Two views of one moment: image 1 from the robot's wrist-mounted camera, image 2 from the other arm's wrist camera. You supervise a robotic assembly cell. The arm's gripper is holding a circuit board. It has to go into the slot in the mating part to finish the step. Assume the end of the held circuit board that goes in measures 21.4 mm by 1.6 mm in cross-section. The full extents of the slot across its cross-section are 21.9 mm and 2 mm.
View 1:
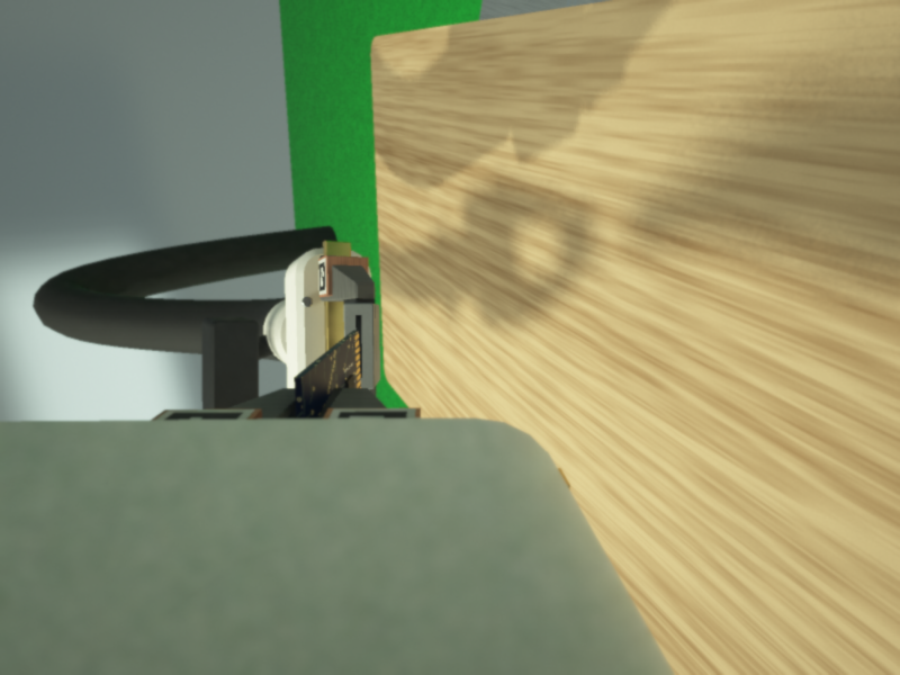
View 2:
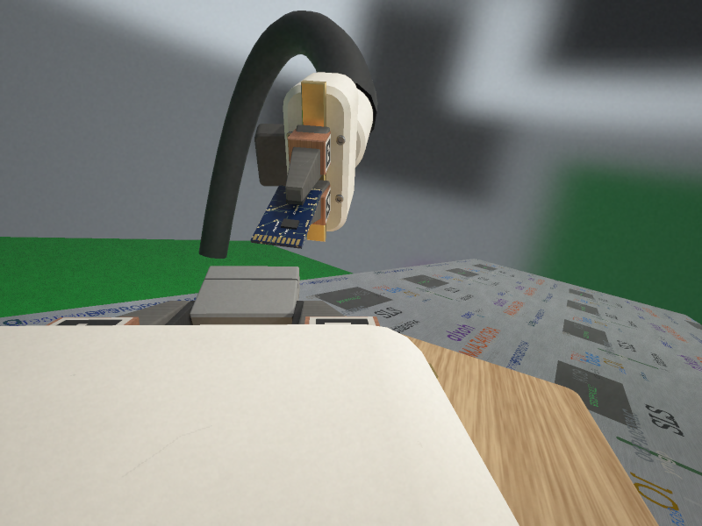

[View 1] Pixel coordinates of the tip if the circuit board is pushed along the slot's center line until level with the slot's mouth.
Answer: (367, 358)

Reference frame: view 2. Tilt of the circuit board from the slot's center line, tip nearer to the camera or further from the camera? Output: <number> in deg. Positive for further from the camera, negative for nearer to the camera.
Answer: 11

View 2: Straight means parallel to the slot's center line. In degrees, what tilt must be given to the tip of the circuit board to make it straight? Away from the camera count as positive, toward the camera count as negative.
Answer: -11°

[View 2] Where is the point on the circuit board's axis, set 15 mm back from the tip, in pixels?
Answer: (285, 222)

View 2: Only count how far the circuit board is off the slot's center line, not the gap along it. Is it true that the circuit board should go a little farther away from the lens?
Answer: No

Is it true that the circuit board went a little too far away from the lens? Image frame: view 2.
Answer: Yes

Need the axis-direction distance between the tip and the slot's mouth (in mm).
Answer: 25.0

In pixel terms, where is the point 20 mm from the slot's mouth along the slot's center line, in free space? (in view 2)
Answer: (263, 245)

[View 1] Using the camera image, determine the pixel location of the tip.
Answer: (357, 366)

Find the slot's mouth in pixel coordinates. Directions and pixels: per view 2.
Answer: (256, 277)

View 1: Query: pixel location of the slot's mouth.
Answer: (359, 346)

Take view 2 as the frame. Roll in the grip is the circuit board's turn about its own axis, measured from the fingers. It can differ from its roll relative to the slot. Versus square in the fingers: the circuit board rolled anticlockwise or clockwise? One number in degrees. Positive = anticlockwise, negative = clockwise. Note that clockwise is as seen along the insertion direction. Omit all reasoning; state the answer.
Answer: 1

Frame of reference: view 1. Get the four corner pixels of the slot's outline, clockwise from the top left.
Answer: (355, 314), (361, 314), (362, 378), (356, 378)

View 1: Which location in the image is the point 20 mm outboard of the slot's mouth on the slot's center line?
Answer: (350, 351)

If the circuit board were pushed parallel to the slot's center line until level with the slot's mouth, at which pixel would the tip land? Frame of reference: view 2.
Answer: (268, 283)

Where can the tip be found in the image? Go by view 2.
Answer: (275, 244)

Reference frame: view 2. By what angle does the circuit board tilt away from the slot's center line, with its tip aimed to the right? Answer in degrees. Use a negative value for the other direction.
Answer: -8

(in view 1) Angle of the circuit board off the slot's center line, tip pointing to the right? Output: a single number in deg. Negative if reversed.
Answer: 8
